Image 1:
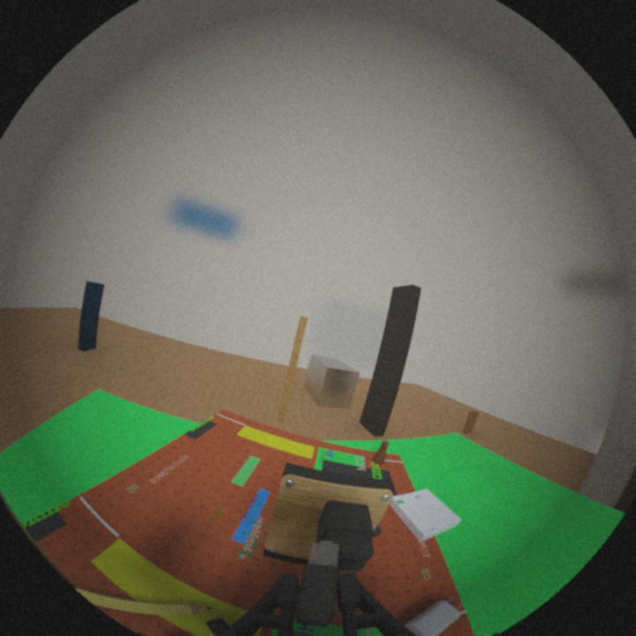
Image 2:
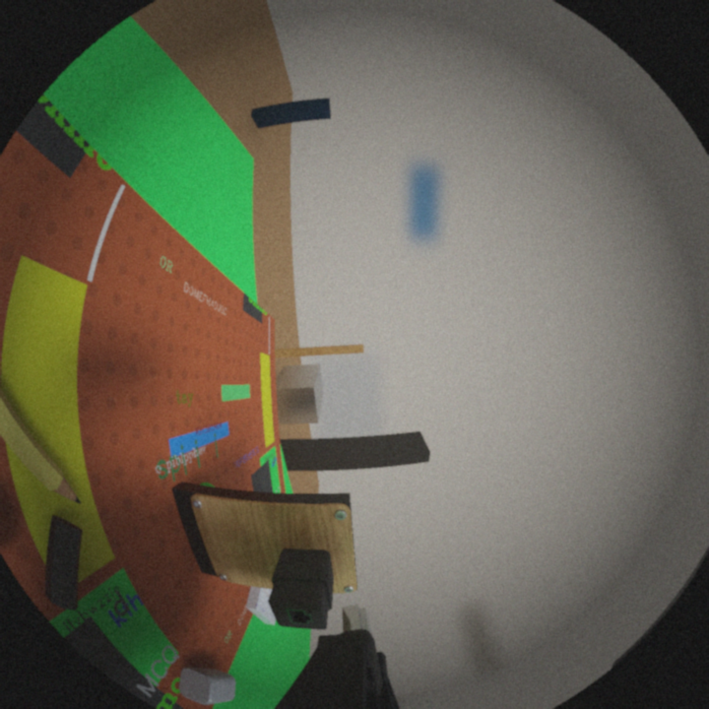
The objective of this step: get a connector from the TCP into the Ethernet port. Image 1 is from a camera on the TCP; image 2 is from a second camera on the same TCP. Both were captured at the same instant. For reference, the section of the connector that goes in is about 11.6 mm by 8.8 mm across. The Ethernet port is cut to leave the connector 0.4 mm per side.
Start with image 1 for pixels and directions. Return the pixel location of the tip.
[325, 547]

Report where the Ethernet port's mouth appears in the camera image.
[345, 562]

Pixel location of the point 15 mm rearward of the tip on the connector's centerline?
[321, 570]

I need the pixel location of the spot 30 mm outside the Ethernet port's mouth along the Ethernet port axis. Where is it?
[347, 604]

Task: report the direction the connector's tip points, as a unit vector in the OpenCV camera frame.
[0.13, 0.10, 0.99]

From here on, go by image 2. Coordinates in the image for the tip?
[354, 612]

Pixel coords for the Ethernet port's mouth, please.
[298, 616]

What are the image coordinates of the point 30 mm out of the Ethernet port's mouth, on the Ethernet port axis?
[288, 664]

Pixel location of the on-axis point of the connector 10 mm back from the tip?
[355, 629]

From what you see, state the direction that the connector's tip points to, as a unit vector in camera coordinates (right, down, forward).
[-0.06, 0.15, 0.99]

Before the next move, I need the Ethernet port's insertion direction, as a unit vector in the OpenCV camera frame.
[-0.02, 0.06, 1.00]

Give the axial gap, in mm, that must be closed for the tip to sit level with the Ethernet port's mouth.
9 mm

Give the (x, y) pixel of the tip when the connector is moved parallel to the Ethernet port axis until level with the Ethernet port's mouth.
[353, 598]

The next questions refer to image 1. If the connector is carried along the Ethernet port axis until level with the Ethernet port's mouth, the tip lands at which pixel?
[326, 534]

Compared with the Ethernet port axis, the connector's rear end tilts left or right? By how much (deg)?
4° left

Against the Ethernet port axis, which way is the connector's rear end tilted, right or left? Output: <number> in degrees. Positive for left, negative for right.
4

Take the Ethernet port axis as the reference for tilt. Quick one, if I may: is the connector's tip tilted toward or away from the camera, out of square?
Away

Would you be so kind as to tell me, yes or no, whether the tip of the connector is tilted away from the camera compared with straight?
Yes

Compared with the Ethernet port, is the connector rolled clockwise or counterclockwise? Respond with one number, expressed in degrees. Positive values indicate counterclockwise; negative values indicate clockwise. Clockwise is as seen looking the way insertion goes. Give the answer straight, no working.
13

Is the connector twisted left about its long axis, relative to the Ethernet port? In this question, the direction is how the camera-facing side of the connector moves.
Yes

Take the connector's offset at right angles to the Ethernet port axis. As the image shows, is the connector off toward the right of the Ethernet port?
No

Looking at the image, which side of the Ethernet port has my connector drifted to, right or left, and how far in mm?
Left, 10 mm

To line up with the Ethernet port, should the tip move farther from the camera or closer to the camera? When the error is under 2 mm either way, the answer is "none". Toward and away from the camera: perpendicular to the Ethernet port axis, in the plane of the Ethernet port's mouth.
Farther

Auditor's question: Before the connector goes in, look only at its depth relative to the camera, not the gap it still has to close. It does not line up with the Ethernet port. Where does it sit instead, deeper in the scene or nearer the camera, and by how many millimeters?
Nearer the camera, 32 mm

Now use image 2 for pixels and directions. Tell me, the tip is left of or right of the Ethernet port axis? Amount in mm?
24 mm right

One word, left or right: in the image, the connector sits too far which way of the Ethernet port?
right
